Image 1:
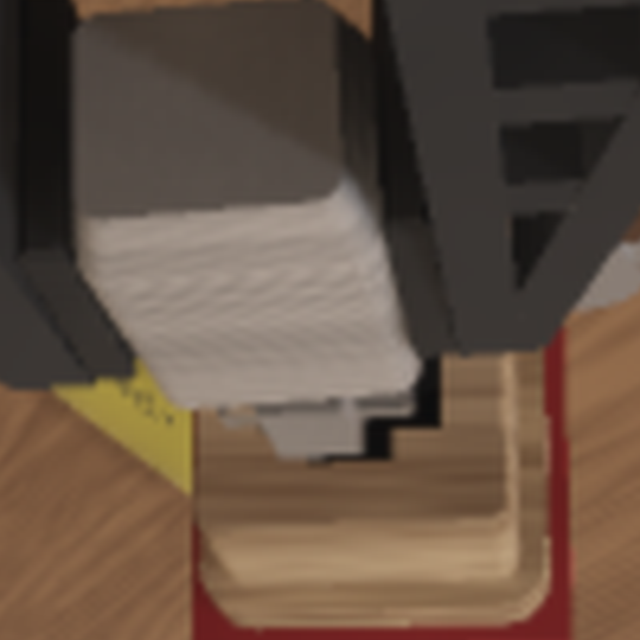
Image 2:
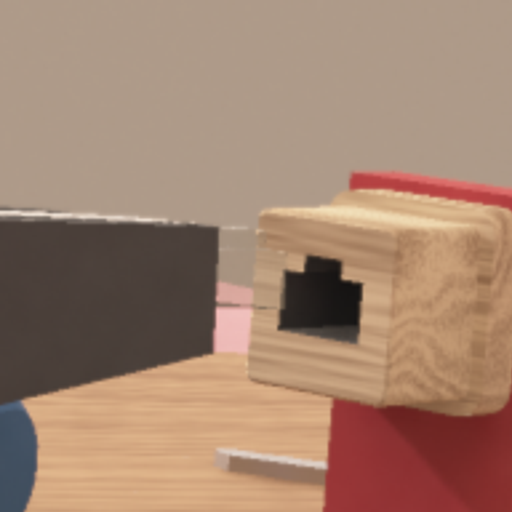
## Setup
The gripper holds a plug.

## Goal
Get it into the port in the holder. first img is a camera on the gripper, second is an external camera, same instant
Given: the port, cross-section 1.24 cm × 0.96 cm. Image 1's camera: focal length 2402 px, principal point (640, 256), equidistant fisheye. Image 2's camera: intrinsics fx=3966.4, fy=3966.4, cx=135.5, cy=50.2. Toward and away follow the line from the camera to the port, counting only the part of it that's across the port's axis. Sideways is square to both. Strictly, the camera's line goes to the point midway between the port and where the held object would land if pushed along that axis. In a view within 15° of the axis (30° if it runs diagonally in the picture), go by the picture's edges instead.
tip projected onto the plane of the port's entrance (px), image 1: (342, 436)
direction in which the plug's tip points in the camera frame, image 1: [-0.02, 0.31, 0.95]
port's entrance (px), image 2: (320, 306)
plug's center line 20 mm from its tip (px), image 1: (276, 273)
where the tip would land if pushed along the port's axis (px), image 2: (326, 272)
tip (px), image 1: (317, 370)

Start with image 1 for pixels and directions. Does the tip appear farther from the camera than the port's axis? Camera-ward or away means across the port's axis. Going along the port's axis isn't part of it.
no

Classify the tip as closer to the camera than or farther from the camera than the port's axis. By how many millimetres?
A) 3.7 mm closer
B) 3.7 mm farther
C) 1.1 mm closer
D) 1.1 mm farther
A
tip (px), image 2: (248, 276)
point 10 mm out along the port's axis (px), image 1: (333, 330)
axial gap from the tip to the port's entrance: 14.3 mm
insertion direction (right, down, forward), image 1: [-0.01, 0.36, 0.93]
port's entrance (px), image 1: (349, 378)

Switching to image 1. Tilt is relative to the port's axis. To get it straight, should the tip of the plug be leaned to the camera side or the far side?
Lean it 3° to the camera side.

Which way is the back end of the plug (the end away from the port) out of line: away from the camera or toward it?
Toward it
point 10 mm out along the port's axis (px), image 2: (265, 309)
